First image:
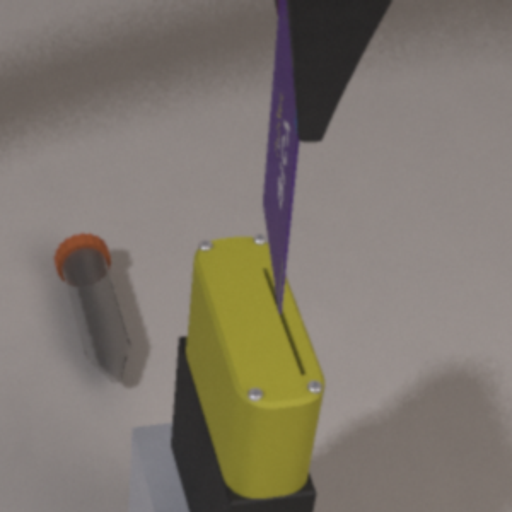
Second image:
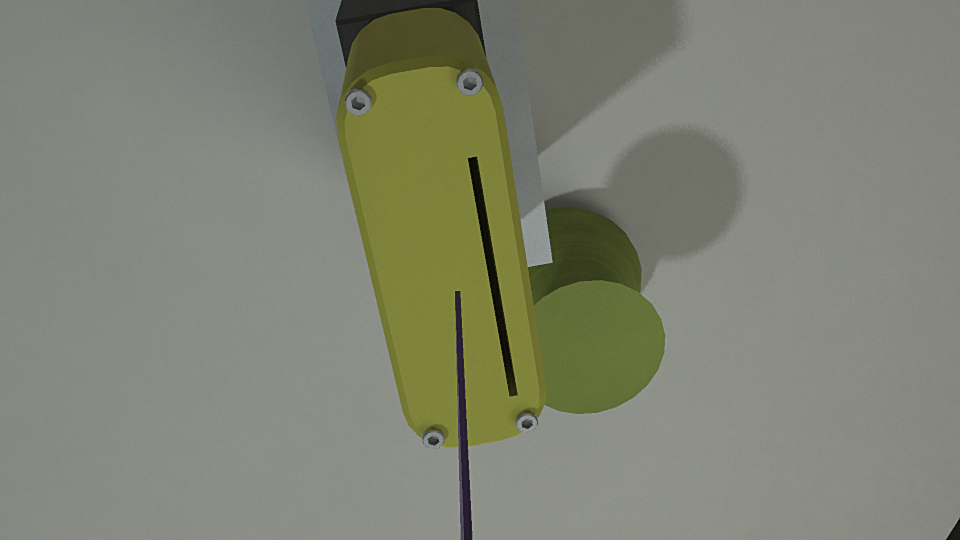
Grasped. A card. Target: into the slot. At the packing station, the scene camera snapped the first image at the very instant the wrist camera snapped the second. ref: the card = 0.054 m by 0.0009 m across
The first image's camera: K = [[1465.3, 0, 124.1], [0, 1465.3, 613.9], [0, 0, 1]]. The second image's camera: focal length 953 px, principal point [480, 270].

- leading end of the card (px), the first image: [271, 256]
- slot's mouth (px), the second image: [494, 284]
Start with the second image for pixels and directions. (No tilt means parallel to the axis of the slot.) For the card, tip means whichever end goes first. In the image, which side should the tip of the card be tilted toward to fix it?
Left
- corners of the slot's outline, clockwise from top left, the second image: [468, 160], [477, 158], [517, 393], [509, 394]
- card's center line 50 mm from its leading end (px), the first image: [283, 127]
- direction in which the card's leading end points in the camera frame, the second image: [-0.04, -0.44, 0.90]
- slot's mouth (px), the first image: [283, 319]
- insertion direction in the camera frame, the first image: [-0.02, 0.58, 0.81]
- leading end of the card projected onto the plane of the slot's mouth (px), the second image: [450, 326]
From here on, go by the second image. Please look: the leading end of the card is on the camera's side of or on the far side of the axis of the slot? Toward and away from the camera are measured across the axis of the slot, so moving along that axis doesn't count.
far side
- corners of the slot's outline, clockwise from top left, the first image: [262, 269], [267, 268], [306, 373], [301, 374]
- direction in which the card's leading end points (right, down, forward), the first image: [0.01, 0.58, 0.82]
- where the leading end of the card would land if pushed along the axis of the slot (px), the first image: [260, 338]
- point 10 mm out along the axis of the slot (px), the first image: [287, 298]
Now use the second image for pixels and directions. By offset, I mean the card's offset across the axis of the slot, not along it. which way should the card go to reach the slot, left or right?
right
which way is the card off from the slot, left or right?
left
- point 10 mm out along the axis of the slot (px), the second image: [498, 307]
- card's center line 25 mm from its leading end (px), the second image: [464, 529]
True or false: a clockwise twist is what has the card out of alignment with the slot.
True
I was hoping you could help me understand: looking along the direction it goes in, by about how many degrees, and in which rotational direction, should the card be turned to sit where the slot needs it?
9° counterclockwise
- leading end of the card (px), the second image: [460, 430]
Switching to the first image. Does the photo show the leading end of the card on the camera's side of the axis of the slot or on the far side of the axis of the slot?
camera's side
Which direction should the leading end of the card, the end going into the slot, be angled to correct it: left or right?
left
